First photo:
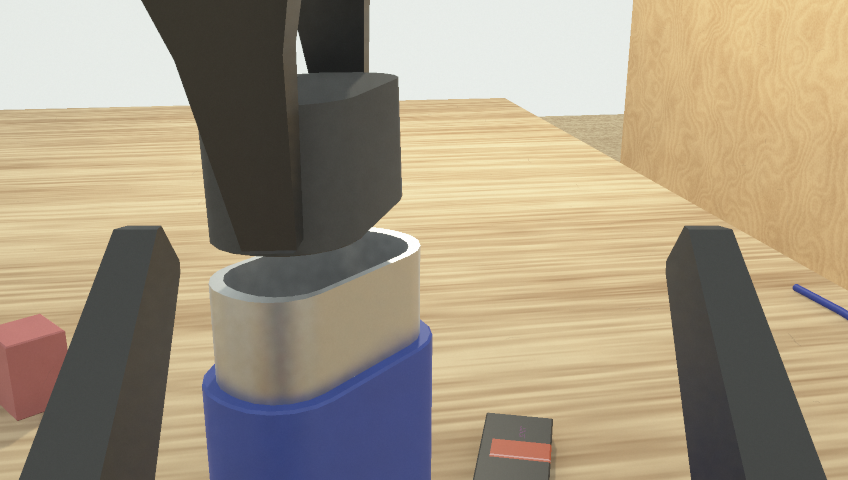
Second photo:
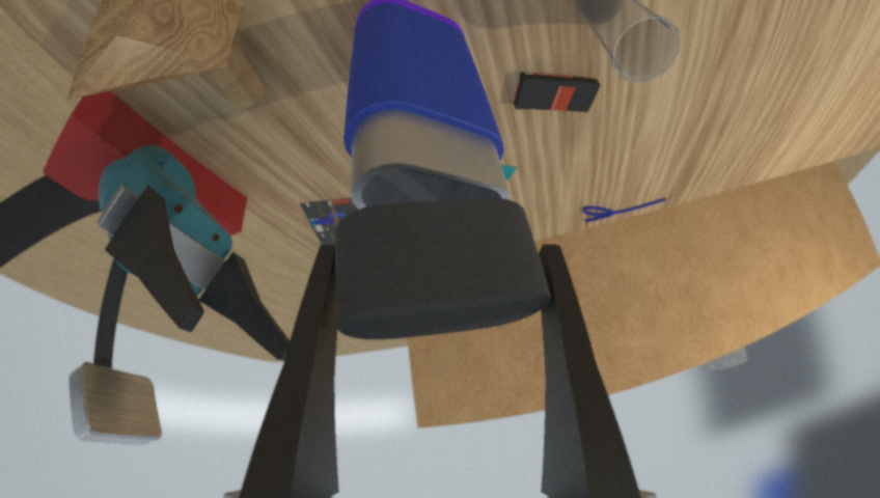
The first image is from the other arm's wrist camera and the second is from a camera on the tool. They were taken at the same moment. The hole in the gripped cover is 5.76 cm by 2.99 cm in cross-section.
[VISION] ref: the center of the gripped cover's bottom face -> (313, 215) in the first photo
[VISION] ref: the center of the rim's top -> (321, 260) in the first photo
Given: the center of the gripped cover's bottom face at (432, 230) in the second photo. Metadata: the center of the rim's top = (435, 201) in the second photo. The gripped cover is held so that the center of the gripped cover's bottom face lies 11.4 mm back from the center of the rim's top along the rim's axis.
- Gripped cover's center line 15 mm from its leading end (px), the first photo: (309, 150)
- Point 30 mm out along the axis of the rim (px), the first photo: (316, 132)
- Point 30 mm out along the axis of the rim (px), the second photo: (448, 286)
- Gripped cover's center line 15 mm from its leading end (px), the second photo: (439, 274)
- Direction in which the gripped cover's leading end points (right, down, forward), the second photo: [-0.15, -0.88, 0.46]
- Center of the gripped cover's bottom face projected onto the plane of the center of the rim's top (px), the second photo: (428, 200)
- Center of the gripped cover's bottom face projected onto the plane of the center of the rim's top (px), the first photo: (315, 263)
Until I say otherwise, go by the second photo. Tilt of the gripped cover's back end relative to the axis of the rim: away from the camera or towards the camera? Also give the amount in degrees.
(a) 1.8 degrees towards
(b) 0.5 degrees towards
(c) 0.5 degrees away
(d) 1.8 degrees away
a
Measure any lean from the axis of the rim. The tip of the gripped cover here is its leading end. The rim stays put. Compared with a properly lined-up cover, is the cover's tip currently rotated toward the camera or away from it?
The tip is rotated 1.8° away from the camera.
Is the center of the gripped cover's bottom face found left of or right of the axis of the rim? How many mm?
2.2 mm left
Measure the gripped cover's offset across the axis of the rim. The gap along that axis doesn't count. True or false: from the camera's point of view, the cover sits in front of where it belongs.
True
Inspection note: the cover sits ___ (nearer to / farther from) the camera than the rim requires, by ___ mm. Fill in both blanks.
Nearer to, 0.9 mm
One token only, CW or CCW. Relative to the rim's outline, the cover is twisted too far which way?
CCW
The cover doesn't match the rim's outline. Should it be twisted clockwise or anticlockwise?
clockwise
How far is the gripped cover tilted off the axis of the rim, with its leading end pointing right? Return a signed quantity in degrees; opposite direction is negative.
-1.2
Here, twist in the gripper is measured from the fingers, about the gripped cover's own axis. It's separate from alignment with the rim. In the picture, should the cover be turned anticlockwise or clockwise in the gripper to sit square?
anticlockwise
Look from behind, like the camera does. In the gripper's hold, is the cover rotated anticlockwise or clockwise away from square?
It's rotated clockwise by 6.0 degrees.
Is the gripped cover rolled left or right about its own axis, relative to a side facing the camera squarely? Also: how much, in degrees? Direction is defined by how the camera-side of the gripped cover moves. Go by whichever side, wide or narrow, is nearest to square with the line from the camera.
9.6 degrees right
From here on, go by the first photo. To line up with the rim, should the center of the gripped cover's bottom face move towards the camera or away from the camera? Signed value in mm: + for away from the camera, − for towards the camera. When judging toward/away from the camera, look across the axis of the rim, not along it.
+2.0
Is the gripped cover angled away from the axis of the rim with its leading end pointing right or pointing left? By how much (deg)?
1.6 degrees right
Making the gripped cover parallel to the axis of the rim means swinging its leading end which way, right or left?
Left
